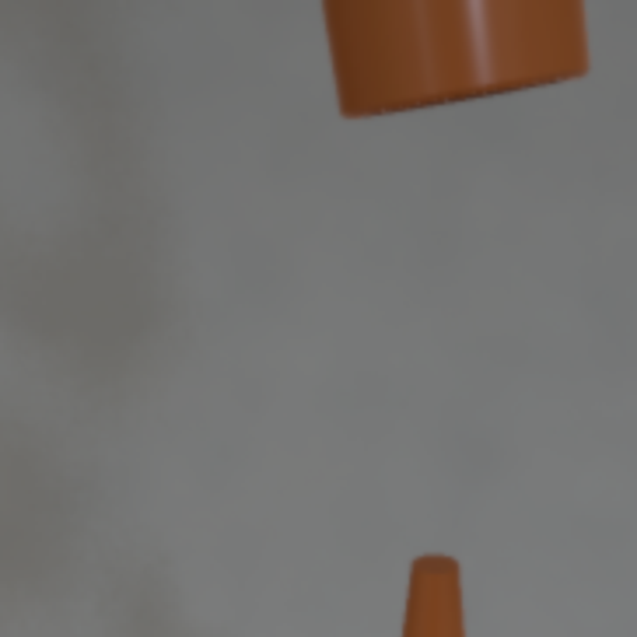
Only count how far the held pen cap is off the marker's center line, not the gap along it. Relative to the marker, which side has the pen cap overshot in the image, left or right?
Right
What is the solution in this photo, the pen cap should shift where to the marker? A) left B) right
A
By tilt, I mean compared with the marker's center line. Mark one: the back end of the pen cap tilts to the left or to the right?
left
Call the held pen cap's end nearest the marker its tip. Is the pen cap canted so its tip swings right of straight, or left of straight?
Right
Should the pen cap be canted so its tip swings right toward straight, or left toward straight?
Left
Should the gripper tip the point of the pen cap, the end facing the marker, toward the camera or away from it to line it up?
Away from it
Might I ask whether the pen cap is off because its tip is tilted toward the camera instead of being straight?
Yes
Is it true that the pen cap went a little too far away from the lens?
No
